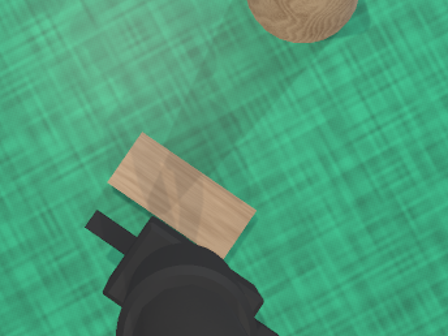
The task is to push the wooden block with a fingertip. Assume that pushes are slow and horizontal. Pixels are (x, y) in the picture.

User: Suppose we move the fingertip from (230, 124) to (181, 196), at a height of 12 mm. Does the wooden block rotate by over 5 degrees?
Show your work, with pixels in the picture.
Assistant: In the picture, it goes mostly down.
The center of mass is at (181, 195).
The push's line passes through the center of mass.
Pushing down, through the center of mass, slides it with almost no turn.
Answer: No.
